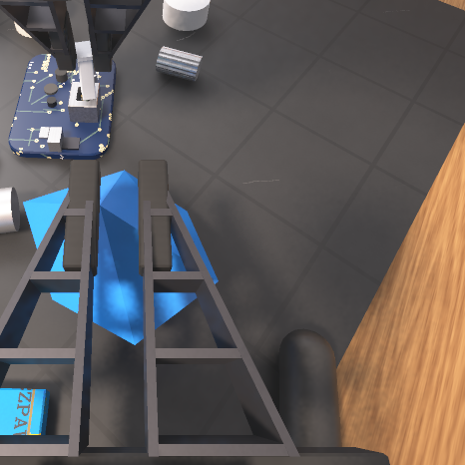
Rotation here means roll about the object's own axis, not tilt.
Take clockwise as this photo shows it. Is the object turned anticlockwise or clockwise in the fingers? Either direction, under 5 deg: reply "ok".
anticlockwise

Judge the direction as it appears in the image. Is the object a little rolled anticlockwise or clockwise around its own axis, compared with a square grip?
anticlockwise
